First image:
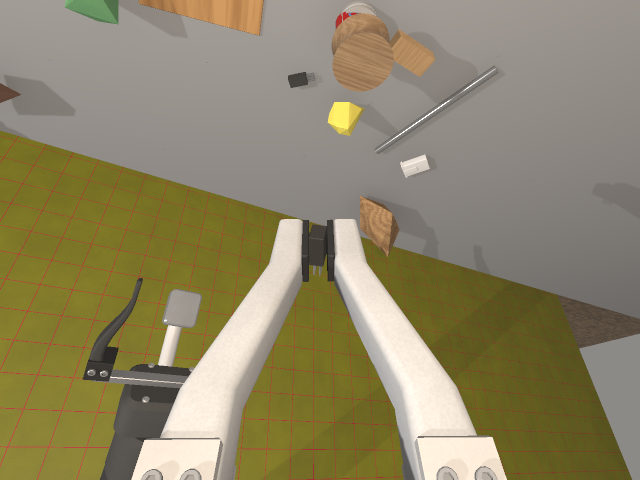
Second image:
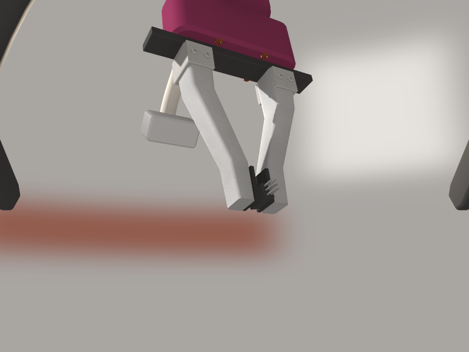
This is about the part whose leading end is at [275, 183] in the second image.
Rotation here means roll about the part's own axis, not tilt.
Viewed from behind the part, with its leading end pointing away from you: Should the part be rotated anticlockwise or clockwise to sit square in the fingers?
anticlockwise
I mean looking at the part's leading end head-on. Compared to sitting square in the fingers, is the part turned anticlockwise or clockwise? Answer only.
anticlockwise
